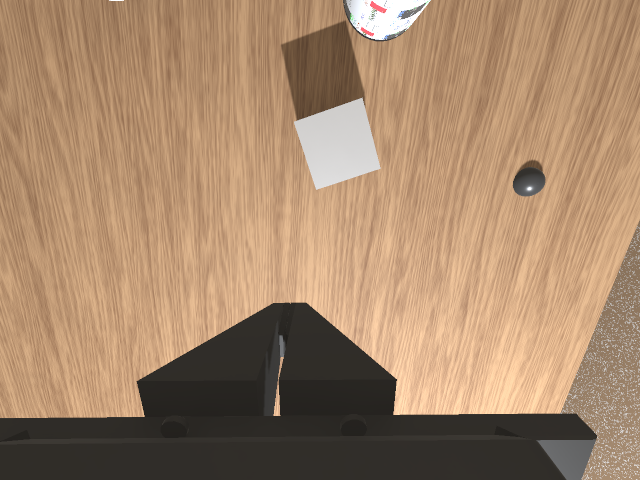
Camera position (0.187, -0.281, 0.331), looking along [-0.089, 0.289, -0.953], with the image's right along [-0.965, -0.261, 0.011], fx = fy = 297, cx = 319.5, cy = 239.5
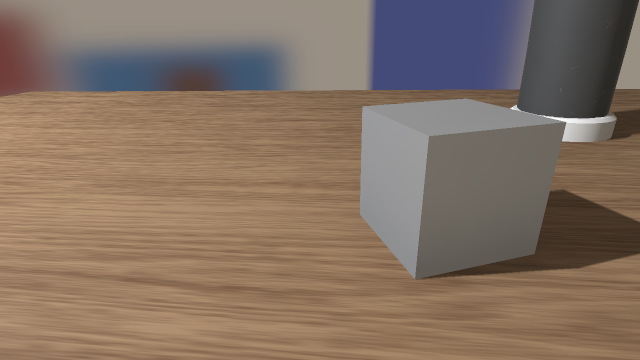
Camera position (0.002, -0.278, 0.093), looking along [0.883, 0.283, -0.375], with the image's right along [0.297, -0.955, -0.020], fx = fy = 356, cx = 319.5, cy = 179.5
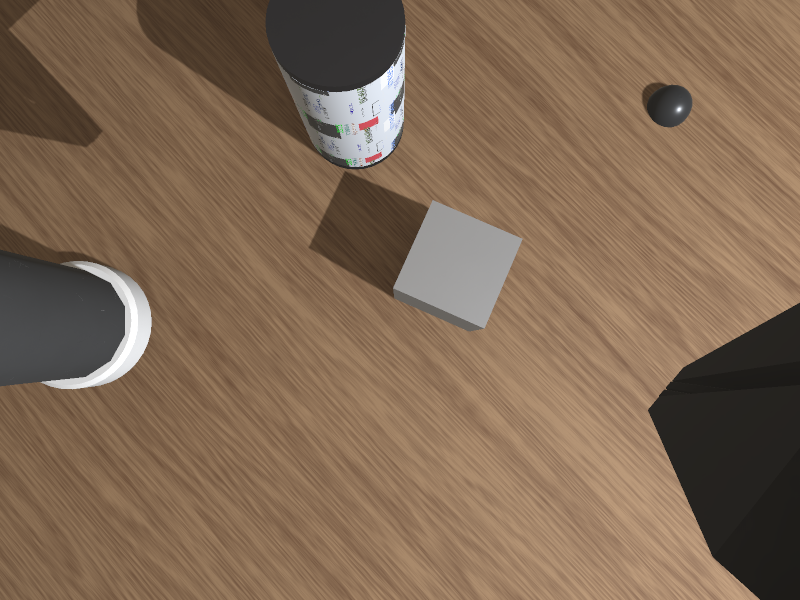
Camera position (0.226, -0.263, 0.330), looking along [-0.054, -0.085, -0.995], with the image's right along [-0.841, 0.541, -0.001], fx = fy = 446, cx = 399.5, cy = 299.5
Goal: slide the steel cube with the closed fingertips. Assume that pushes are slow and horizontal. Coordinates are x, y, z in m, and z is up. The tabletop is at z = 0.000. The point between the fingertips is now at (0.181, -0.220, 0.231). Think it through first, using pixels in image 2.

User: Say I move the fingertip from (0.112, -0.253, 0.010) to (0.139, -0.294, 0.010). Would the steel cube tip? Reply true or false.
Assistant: Center of mass: (444, 176)
Path: (347, 272) to (460, 250)
The push is 0.010 m up, and the edge of the base is 0.035 m past the center of mass.
Tipping takes table friction over about 3.5, and most tables have less.
Answer: false
